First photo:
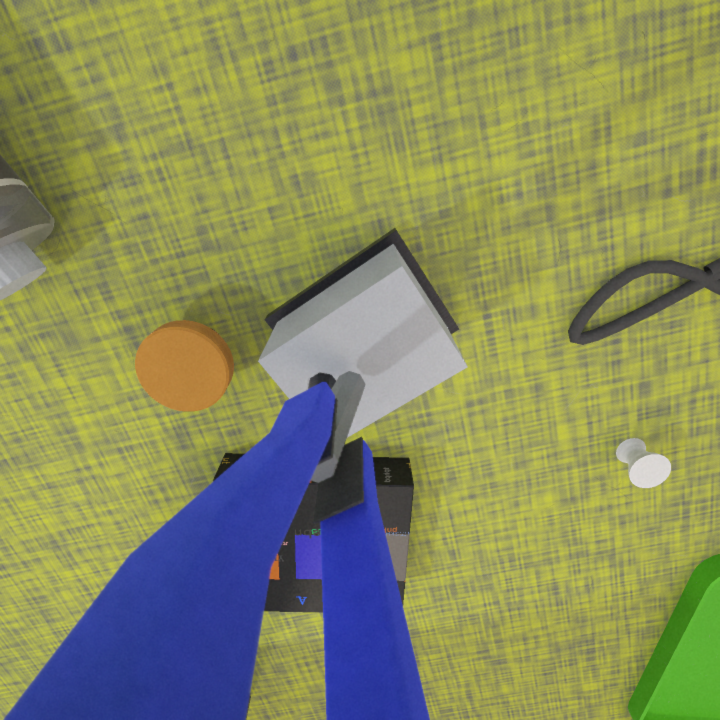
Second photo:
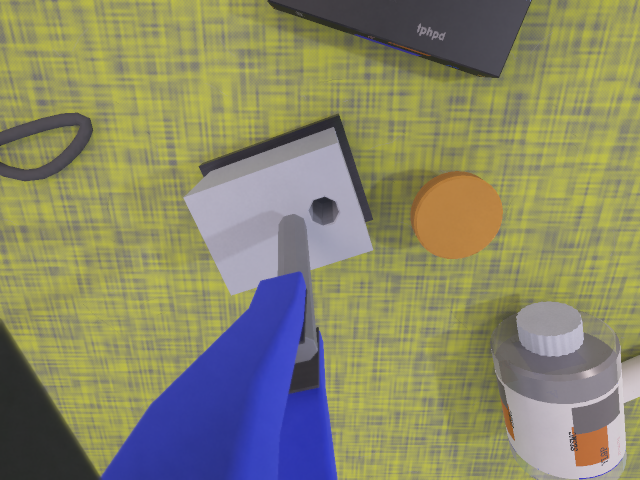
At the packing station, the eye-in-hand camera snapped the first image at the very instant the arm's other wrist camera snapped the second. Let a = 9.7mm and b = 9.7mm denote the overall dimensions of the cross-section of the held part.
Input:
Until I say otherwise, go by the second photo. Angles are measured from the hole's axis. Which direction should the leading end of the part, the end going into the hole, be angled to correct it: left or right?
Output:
right
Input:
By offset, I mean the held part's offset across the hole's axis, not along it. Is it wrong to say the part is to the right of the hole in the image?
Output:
Yes
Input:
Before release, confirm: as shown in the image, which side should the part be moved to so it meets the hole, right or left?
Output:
Right
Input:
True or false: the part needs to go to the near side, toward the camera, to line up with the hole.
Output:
True
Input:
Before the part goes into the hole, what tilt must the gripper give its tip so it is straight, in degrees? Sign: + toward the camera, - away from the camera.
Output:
-10.7°
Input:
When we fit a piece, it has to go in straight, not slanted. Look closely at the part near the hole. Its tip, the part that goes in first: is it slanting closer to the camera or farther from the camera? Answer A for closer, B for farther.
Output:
A
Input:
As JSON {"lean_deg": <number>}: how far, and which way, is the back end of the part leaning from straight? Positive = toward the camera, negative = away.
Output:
{"lean_deg": -10.7}
